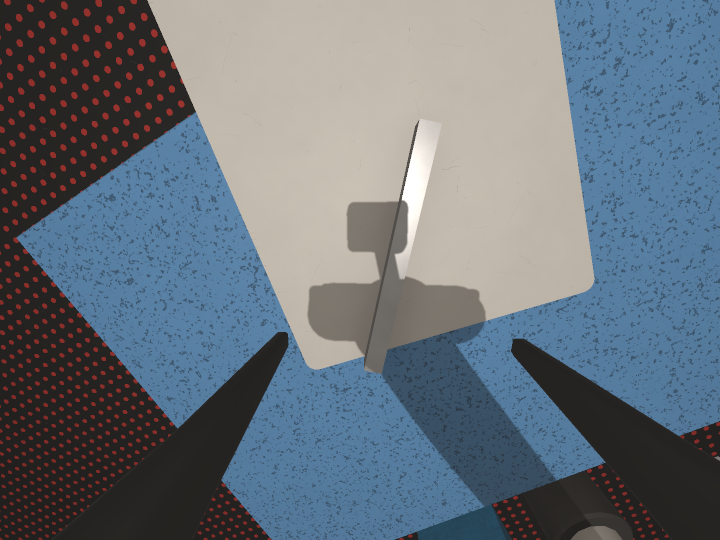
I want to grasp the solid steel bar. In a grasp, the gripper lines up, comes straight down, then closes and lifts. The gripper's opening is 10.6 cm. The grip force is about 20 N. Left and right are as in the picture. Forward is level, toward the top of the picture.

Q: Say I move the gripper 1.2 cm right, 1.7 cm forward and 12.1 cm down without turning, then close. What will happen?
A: It's held firmly, and lifts cleanly.
